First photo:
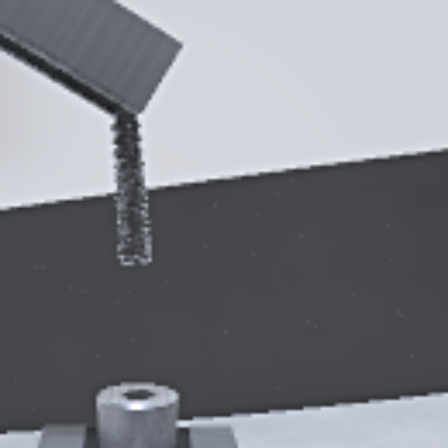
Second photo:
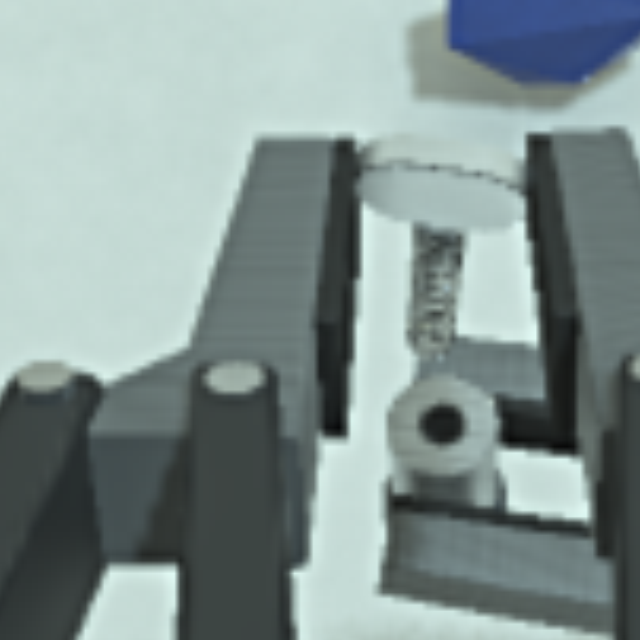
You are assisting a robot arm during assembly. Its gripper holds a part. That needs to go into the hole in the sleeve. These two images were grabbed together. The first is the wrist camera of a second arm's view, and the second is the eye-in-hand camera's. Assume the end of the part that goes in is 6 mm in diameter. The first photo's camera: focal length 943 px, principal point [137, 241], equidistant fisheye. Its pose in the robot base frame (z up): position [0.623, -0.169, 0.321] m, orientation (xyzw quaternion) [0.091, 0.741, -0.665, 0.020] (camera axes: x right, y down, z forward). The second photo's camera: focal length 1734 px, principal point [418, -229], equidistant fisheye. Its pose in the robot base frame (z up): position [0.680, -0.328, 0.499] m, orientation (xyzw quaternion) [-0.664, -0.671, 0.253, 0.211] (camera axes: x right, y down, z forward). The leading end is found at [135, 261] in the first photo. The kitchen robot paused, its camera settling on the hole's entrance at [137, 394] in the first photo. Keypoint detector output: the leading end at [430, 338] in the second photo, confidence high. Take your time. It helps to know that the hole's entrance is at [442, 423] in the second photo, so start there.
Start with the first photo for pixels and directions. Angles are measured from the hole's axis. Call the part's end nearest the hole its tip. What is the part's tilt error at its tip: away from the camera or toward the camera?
The tip is off by 4° away from the camera.
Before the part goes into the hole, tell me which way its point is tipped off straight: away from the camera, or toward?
Away
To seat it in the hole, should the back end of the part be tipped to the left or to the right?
right
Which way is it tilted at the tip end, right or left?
right
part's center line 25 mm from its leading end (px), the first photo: [126, 124]
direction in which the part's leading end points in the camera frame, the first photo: [0.07, 0.98, 0.19]
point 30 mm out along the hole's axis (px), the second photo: [439, 317]
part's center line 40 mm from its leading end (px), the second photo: [443, 182]
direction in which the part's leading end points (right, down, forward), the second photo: [-0.03, 0.68, 0.74]
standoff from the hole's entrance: 25.0 mm
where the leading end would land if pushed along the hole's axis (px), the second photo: [433, 425]
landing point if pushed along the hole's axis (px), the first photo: [135, 392]
